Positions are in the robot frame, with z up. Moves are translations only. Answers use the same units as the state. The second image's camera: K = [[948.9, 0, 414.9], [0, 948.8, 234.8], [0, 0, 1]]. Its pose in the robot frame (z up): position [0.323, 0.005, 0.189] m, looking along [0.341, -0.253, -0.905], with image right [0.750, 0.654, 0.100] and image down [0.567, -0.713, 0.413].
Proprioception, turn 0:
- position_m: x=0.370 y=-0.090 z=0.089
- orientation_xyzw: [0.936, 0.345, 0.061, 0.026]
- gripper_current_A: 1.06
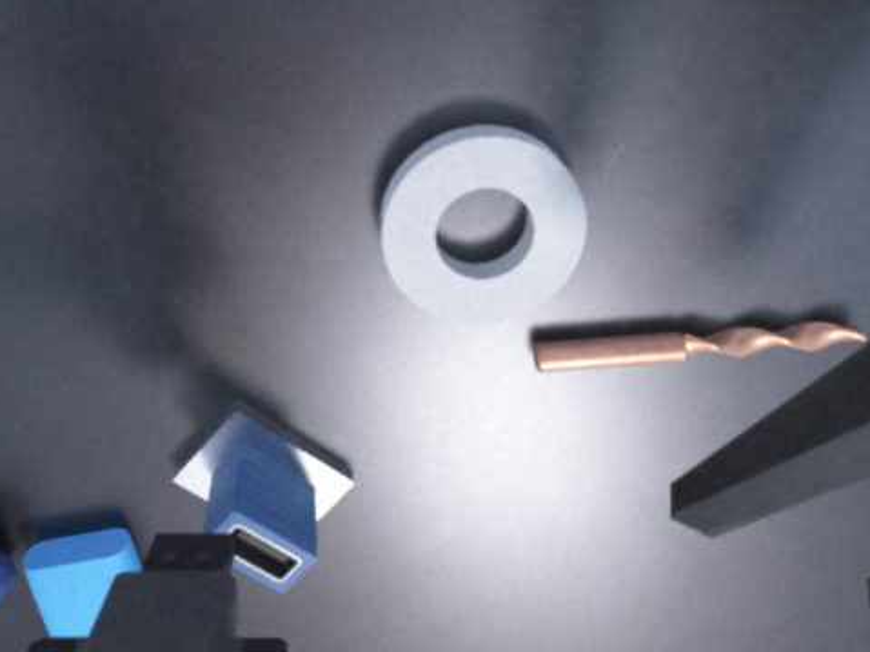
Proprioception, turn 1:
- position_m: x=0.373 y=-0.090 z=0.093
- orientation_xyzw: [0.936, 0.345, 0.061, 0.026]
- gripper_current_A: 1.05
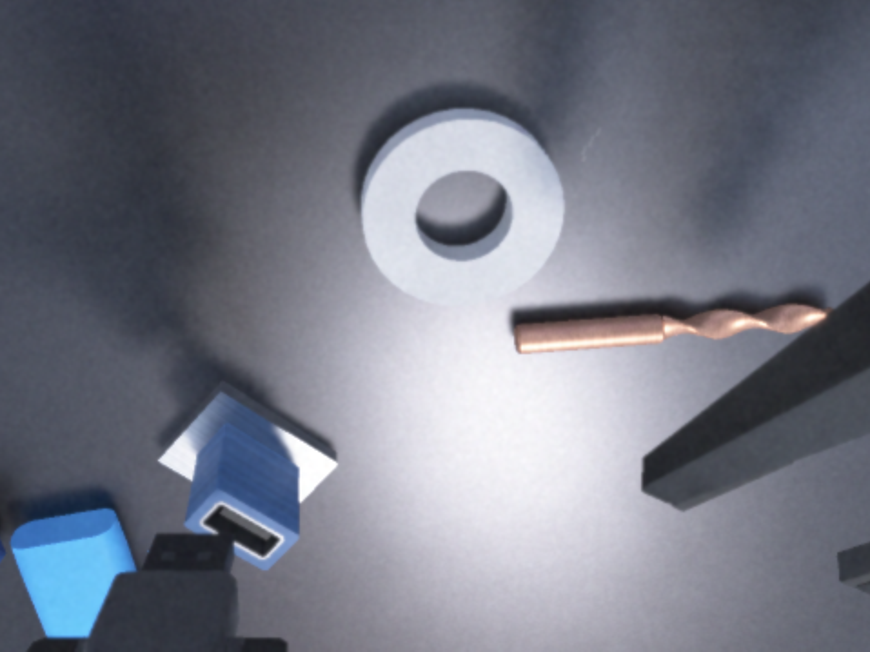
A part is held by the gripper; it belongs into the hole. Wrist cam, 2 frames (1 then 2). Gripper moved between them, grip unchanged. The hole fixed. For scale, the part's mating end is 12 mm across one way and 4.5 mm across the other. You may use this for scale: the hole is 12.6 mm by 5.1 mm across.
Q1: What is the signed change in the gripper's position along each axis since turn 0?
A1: x=0.003 y=0.000 z=0.004
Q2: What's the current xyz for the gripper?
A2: x=0.373 y=-0.090 z=0.093
